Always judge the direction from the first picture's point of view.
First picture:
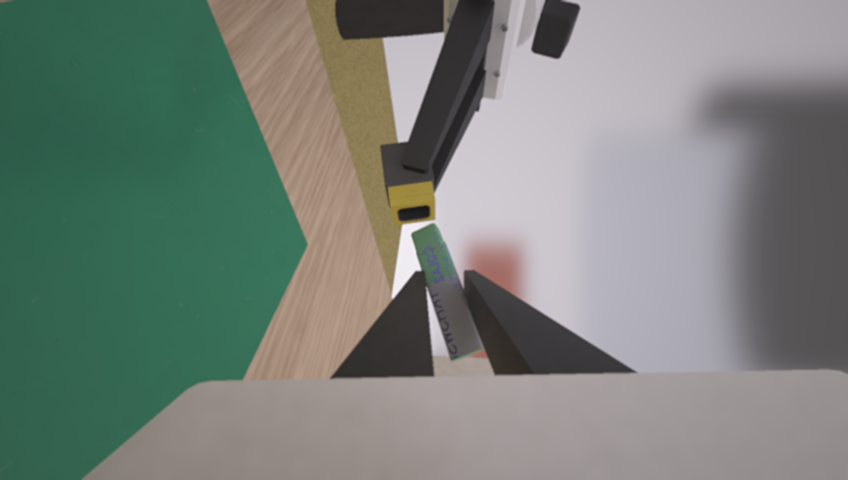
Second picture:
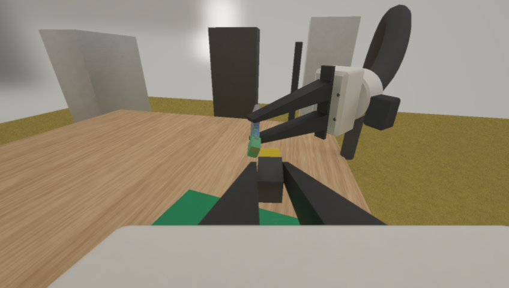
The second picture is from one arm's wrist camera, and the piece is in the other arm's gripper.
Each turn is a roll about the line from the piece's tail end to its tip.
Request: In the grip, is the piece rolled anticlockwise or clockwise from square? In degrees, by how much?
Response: 21.4° anticlockwise
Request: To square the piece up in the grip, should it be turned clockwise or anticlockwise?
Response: clockwise
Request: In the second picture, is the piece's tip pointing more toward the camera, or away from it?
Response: toward
